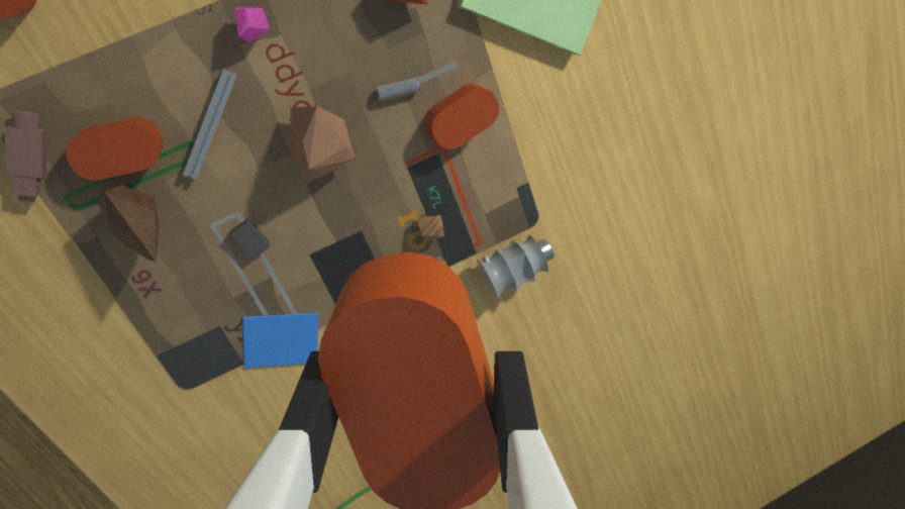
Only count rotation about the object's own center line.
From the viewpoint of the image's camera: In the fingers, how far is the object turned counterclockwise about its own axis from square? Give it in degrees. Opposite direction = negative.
16
